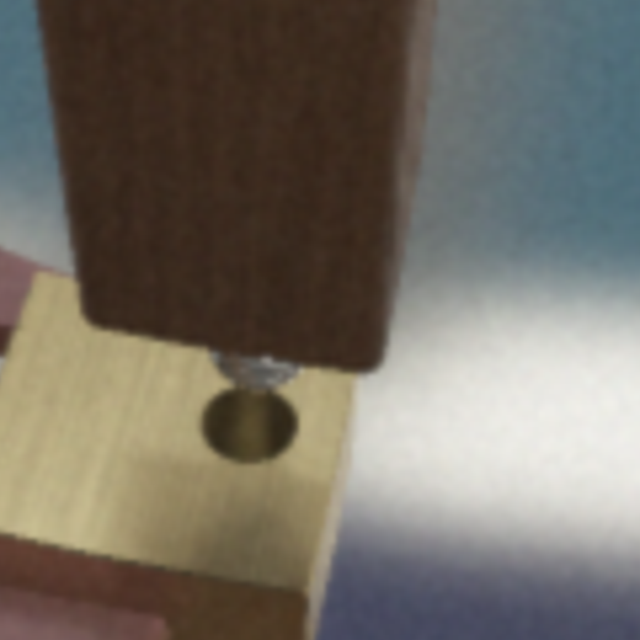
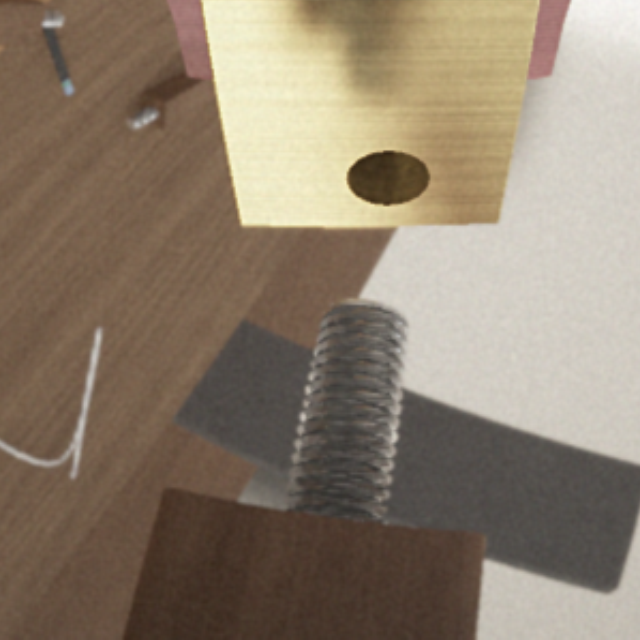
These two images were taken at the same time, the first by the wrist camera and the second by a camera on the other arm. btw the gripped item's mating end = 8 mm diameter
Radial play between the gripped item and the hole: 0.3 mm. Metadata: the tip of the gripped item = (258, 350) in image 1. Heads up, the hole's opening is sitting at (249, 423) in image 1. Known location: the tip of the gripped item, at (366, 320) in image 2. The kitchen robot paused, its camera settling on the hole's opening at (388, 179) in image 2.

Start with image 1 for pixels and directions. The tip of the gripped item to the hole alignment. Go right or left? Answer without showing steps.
Left
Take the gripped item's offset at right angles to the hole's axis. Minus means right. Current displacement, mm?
-0.6 mm
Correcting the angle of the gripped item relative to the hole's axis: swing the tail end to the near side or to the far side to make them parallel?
Far side
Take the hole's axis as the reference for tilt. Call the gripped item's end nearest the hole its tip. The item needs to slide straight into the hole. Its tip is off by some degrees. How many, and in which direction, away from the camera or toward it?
8 degrees, away from the camera.
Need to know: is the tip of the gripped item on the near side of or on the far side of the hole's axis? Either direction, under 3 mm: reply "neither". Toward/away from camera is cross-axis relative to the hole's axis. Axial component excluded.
neither
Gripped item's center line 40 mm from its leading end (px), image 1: (255, 86)
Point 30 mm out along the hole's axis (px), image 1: (254, 229)
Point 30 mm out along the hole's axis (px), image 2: (394, 463)
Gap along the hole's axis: 16.0 mm
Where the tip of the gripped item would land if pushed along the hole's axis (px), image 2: (366, 185)
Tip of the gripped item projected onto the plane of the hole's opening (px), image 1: (255, 445)
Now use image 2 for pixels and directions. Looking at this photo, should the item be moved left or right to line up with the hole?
It should be moved right.
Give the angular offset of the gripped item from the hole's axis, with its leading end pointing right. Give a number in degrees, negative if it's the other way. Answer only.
8
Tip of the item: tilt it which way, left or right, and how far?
8° to the left
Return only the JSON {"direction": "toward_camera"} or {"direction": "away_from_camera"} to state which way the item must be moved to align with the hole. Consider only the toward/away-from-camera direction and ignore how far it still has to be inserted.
{"direction": "toward_camera"}
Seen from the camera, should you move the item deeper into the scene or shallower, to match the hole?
Shallower
